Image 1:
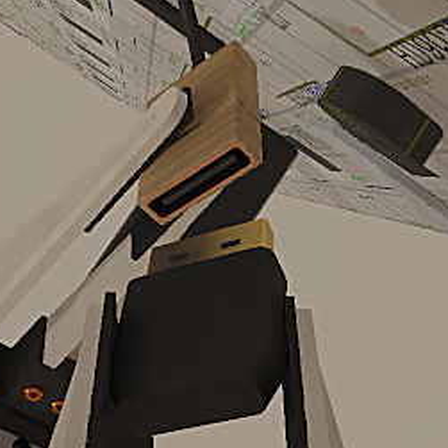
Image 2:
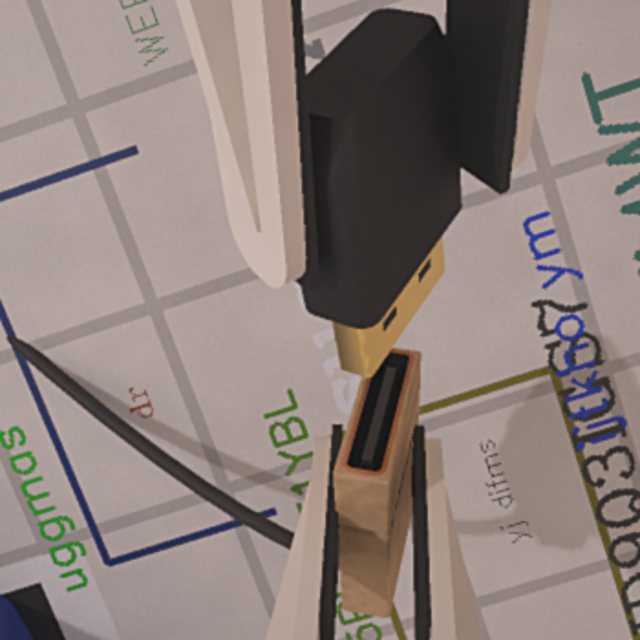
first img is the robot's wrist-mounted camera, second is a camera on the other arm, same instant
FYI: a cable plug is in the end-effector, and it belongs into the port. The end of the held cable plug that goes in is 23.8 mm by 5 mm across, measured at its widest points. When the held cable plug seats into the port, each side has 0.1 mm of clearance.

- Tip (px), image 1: [211, 242]
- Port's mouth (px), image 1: [198, 183]
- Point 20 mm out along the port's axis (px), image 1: [196, 249]
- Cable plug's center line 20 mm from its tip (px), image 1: [202, 314]
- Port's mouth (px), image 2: [379, 408]
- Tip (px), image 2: [395, 317]
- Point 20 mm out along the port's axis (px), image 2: [378, 313]
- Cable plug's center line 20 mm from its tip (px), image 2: [381, 206]
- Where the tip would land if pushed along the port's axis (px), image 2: [394, 400]
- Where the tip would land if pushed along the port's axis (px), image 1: [211, 184]
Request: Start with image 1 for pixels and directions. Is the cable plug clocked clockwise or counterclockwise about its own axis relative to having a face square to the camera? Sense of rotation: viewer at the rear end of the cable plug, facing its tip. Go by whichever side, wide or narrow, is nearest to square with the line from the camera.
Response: Counterclockwise
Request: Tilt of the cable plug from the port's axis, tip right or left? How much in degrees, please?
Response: 5° right
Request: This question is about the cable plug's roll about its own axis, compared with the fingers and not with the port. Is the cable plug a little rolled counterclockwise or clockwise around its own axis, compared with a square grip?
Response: Counterclockwise
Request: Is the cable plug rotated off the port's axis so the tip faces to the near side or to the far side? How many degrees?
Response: 3° to the far side
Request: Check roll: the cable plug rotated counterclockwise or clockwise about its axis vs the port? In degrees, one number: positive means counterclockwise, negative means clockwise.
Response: -17
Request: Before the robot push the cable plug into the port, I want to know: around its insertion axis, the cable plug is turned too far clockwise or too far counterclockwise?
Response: Too far clockwise
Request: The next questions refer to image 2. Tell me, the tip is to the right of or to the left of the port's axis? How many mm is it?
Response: 2.3 mm right
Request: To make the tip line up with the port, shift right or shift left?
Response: Left
